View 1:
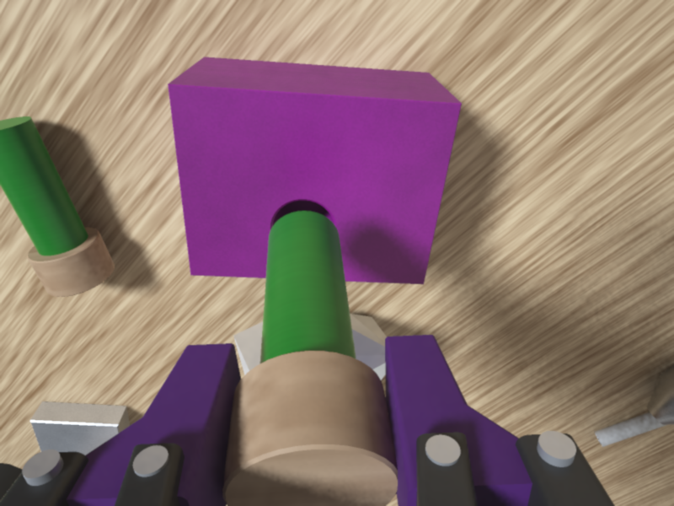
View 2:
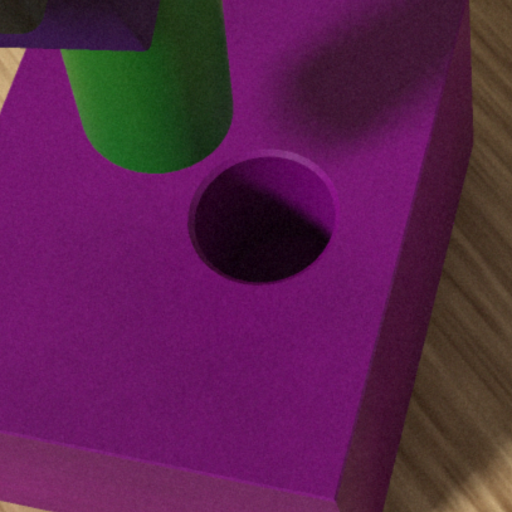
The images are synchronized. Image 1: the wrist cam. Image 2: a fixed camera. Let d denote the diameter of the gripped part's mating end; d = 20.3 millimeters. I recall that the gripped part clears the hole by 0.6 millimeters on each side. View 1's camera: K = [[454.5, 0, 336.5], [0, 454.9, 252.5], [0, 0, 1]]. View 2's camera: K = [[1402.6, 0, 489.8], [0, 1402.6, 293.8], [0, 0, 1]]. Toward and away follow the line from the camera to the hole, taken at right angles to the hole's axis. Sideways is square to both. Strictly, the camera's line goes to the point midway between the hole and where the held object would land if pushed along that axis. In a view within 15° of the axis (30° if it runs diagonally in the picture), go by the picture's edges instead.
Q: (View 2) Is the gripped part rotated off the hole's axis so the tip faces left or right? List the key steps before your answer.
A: Tip at (157, 108)
10 mm back along its center line: (149, 66)
If it were straight, that would be at (140, 68)
The difference has a component of 8.9 px right
At about 7.86 px/mm, that's 8.9 / 7.86 = 1.1 mm
Its tail end leans asin(1.1 / 10) = 6° that way, so its tip points left
Final answer: Left
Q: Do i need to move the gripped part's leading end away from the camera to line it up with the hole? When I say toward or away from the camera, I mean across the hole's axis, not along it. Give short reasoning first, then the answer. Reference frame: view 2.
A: View 2: tip at (157, 108), hole at (264, 215)
View 1: tip at (304, 240), hole at (303, 229)
Let g be the gap along the axis, d the offset away from view 2's camera, and s the offset to the right in view 2
s ≈ -8.7 mm
In view 2 it looks 18.1 mm out along the axis: 0.47 g + 0.88 d + 0.04 s = 18.1
In view 1 it looks 3.3 mm out along the axis: 0.48 g - 0.51 d + 0.71 s = 3.3
Solving: g = 26.8 mm, d = 6.6 mm
Final answer: No
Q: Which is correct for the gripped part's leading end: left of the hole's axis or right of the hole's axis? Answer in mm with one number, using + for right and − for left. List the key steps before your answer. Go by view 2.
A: Tip at (157, 108), hole at (264, 215)
Gap along the axis ≈ 26.5 mm
Pushed straight in, it lands at (196, 199)
Its miss has a component of 57.4 px left
Scale that way ≈ 6.63 px/mm
Offset = 57.4 / 6.63 = 8.7 mm
Final answer: -8.7
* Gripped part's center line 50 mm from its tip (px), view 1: (309, 388)
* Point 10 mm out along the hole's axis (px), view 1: (302, 243)
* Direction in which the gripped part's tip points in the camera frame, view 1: [-0.08, -0.61, 0.79]
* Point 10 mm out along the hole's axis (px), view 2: (253, 184)
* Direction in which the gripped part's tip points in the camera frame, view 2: [-0.11, 0.43, 0.90]
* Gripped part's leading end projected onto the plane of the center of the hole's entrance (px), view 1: (306, 200)
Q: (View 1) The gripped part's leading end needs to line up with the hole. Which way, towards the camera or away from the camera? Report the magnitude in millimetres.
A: Away, 10.9 mm
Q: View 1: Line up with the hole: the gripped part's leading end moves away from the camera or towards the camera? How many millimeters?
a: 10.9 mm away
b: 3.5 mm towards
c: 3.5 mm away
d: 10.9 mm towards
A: a
